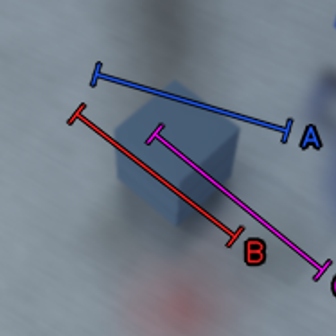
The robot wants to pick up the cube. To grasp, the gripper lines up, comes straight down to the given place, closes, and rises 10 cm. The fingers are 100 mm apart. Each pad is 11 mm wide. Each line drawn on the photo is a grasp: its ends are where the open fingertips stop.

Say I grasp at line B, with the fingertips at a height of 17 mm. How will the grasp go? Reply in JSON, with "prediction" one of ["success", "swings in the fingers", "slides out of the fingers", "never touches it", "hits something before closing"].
{"prediction": "success"}
